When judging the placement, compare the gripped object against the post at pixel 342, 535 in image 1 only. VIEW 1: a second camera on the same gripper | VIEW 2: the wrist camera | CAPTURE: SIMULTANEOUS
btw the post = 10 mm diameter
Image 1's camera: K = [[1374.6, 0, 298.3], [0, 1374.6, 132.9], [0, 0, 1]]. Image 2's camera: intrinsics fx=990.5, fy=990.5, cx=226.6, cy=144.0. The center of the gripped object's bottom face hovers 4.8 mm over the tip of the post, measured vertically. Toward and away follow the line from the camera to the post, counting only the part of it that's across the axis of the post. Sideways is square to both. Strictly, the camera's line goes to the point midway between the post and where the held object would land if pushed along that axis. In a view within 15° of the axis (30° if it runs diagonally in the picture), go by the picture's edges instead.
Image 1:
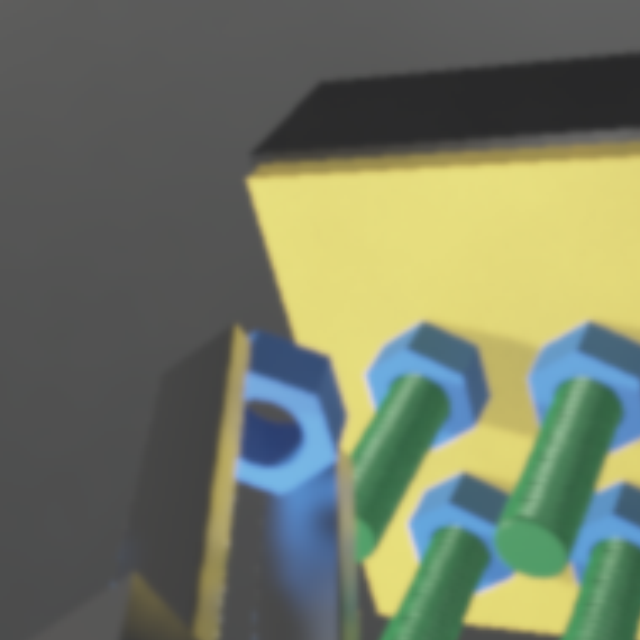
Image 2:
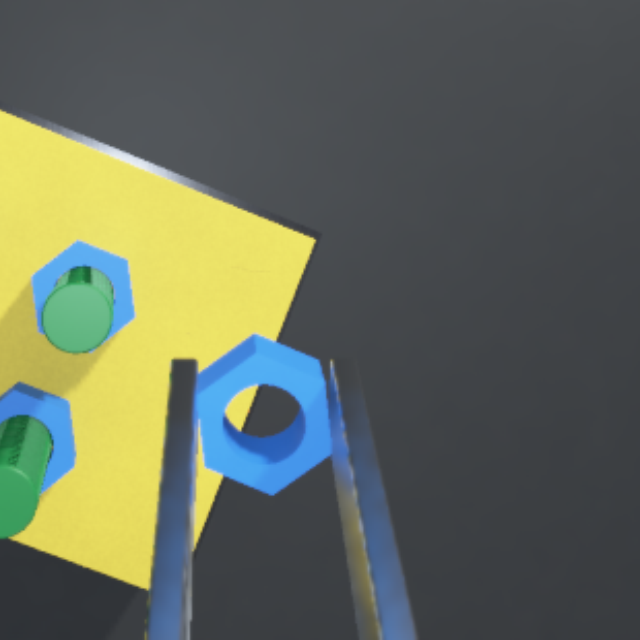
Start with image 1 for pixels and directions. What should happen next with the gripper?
Swing the gripped object's tail end 10 degrees left and 6 degrees away from the camera, pivoting on its leading end. Move the gripped object 16.8 mm right and 20.7 mm away from the camera. Then slide it straight on.
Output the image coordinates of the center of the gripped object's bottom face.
(278, 389)
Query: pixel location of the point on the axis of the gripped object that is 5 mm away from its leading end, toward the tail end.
(269, 415)
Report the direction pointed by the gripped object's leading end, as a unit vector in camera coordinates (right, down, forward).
[0.21, -0.45, 0.87]
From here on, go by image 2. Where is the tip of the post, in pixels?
(77, 318)
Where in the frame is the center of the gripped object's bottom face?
(261, 399)
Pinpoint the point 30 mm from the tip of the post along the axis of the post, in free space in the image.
(66, 351)
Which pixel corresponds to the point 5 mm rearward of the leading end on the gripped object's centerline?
(263, 414)
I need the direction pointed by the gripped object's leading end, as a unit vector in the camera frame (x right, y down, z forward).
[0.00, -0.11, 0.99]
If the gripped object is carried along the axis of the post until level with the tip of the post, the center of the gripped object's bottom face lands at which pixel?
(256, 392)
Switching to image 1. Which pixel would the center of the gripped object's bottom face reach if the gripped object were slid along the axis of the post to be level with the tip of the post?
(294, 367)
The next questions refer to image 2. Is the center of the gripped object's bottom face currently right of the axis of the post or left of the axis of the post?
Right
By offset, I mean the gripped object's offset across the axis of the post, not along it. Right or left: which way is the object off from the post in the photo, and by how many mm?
Right, 24.5 mm
